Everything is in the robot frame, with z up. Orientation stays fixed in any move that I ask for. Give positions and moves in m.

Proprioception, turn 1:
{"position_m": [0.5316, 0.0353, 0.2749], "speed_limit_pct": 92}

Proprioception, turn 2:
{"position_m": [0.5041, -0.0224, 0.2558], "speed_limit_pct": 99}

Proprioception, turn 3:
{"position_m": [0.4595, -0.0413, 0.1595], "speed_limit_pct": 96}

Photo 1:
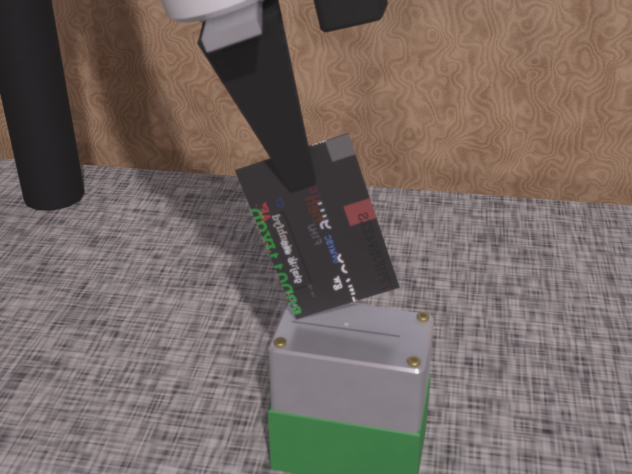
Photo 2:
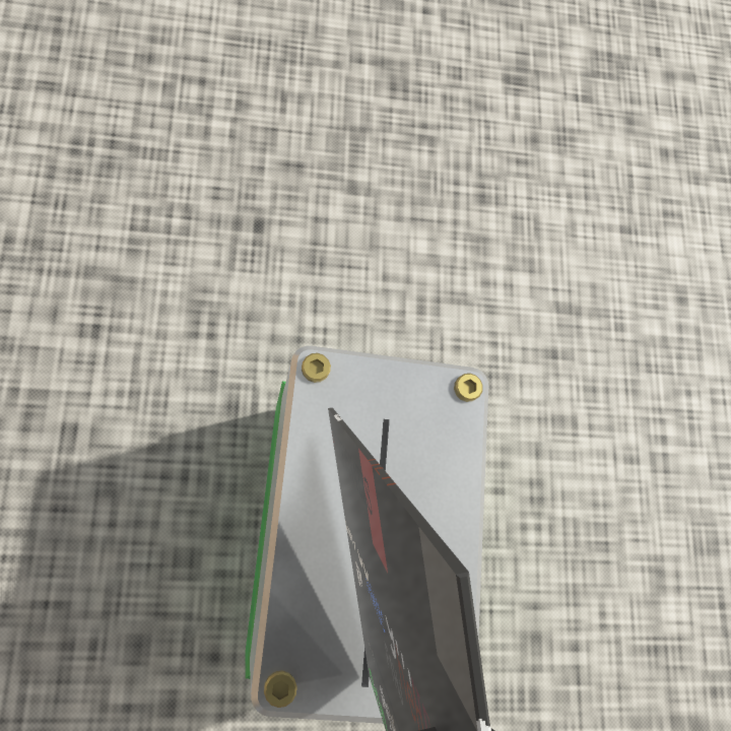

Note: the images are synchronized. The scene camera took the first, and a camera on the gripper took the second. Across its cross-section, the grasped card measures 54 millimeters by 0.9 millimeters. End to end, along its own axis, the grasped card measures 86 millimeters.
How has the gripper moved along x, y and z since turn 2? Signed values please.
[-0.0446, -0.0189, -0.0963]

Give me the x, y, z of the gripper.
[0.4595, -0.0413, 0.1595]

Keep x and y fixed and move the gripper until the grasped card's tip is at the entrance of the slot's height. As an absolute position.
[0.4595, -0.0413, 0.1489]
